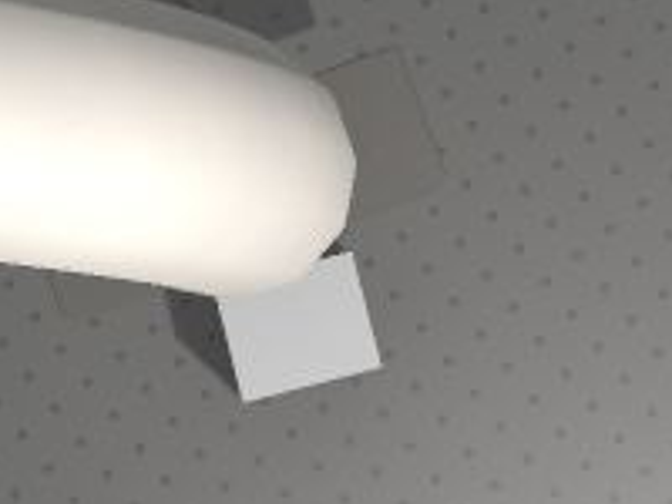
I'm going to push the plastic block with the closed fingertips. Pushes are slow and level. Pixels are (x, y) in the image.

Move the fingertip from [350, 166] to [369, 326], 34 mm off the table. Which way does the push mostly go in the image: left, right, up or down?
down

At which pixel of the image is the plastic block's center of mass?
[297, 328]

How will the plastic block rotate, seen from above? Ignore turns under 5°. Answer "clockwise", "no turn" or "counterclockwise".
clockwise
